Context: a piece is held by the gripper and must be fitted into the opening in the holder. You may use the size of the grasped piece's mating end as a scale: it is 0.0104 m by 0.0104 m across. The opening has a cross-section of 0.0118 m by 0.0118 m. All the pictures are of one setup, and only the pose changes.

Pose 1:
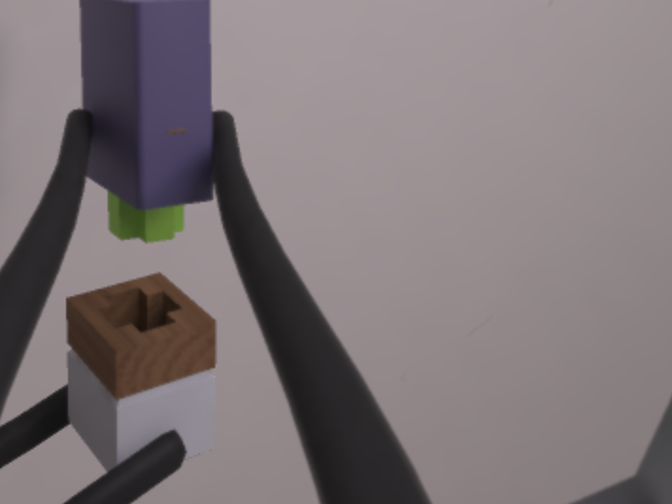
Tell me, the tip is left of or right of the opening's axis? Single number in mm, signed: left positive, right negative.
-1.0
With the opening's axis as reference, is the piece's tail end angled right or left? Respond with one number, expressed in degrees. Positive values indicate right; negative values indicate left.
-1

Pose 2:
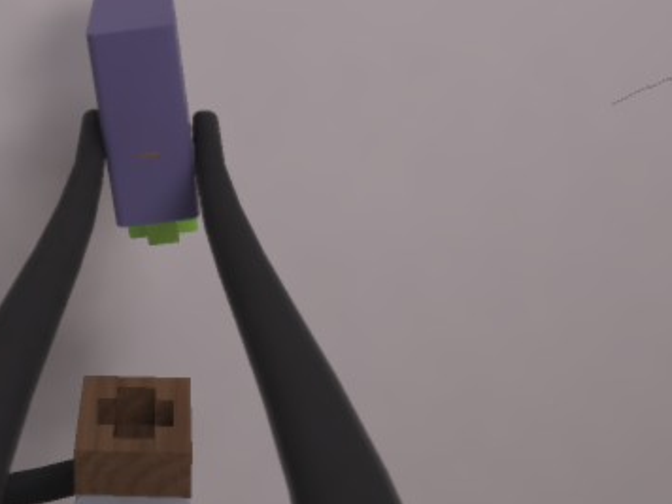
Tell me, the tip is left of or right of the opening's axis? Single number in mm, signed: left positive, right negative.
-4.1
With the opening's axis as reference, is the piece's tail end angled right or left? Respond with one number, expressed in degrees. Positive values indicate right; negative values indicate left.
-8

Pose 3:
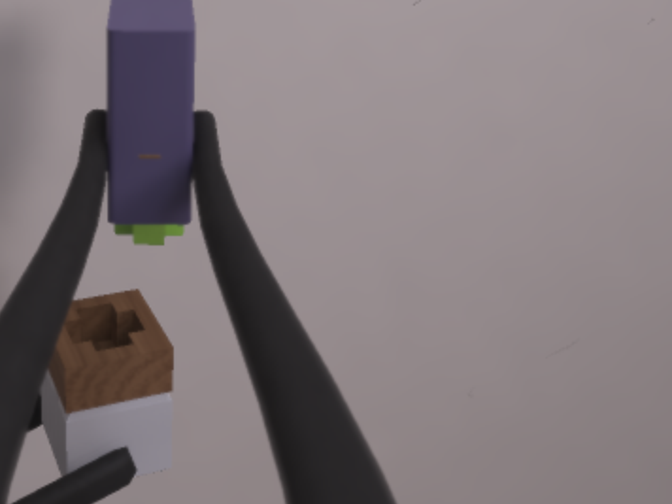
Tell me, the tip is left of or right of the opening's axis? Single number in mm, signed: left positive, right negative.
-7.0
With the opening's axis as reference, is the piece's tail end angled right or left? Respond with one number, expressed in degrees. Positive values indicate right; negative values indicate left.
0

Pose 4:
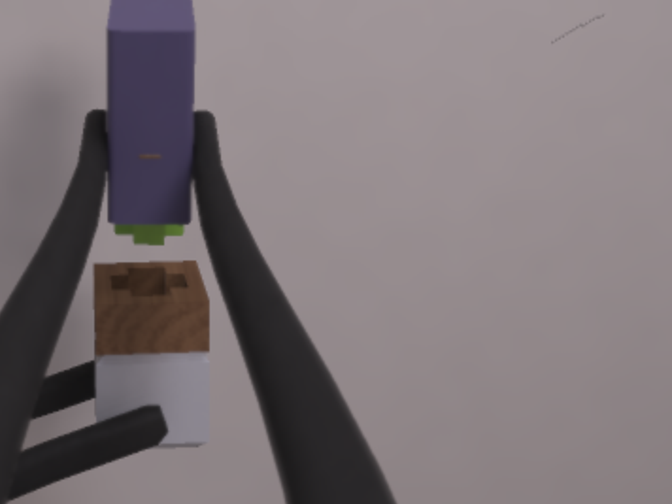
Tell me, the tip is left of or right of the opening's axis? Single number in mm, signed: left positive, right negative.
-0.1
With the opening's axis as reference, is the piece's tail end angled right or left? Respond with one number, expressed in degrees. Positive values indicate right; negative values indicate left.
1

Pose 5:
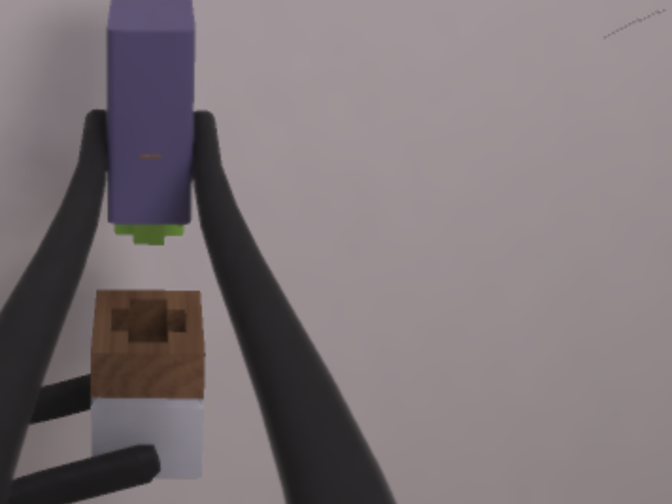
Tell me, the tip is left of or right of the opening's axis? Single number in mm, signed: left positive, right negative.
0.0
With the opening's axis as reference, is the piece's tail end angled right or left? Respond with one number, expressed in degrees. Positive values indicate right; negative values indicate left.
0

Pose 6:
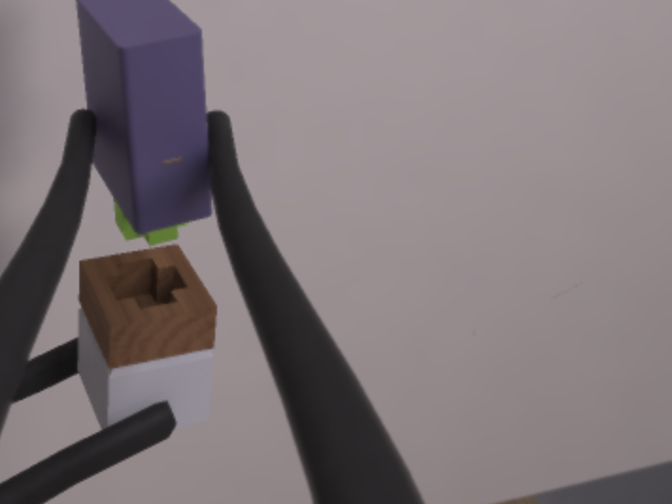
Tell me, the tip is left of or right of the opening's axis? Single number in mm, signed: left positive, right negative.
-0.6
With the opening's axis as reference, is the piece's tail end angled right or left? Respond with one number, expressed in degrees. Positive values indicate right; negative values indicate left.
-6

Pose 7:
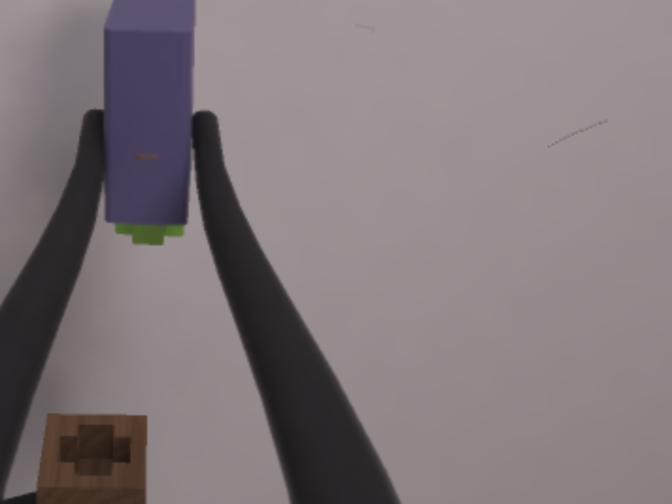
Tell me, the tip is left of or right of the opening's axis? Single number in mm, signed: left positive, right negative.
-8.8
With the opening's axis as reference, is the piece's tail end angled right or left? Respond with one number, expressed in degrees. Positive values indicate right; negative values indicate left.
0

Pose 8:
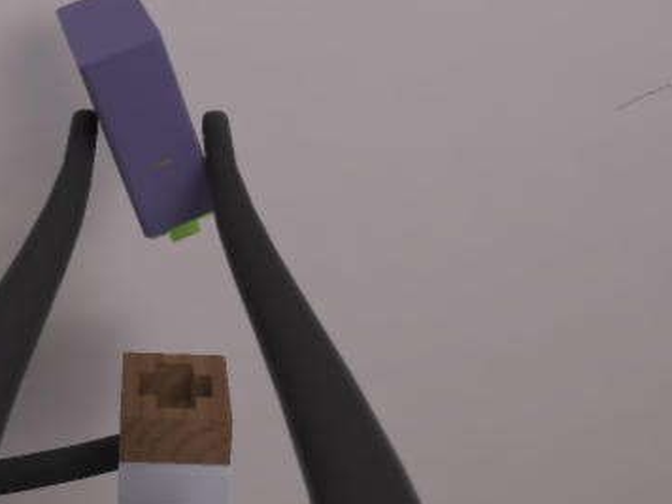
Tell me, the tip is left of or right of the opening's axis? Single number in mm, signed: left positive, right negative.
0.5
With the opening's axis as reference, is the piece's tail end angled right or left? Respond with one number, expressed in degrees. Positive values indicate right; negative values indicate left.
-19
